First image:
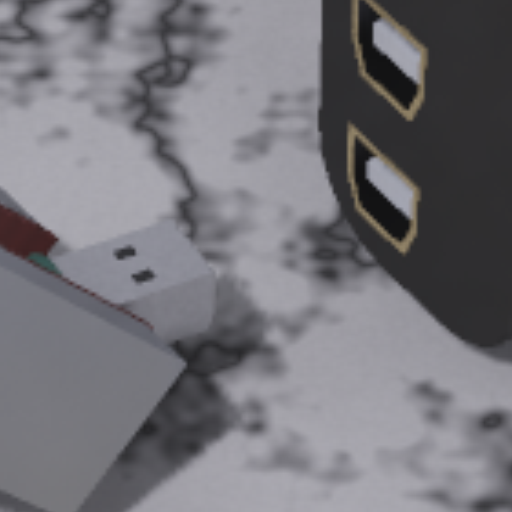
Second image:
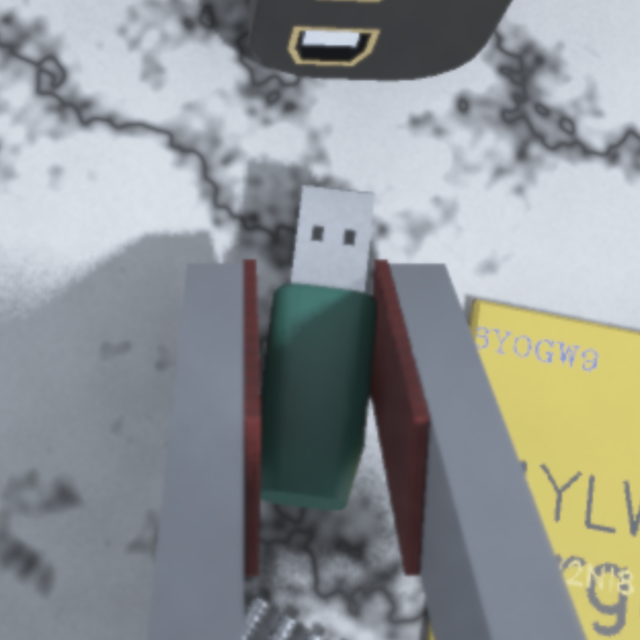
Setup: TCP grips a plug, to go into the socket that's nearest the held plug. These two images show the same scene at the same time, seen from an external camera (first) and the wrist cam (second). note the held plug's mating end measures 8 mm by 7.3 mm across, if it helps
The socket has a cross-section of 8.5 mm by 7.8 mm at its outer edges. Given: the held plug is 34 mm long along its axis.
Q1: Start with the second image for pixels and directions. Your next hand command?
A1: Swing the plug's tail end 8° right and 3° to the far side, pivoting on its tip. Twist it 5° clockwise, as seen from its tail end. Move the plug 1.2 mm to the far side. Then push it straight in.
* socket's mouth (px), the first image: [382, 193]
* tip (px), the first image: [195, 277]
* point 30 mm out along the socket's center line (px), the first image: [96, 337]
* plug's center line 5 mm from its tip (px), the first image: [142, 295]
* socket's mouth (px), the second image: [330, 46]
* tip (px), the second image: [336, 200]
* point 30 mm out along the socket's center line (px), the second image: [337, 289]
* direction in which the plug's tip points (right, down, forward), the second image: [0.13, -0.94, 0.32]
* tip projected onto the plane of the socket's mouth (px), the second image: [332, 42]
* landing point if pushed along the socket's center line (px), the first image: [382, 183]
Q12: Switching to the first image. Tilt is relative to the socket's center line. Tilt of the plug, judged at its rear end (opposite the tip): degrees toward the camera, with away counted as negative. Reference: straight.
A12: -4°
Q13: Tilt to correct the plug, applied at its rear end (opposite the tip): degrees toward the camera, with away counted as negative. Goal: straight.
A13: 4°
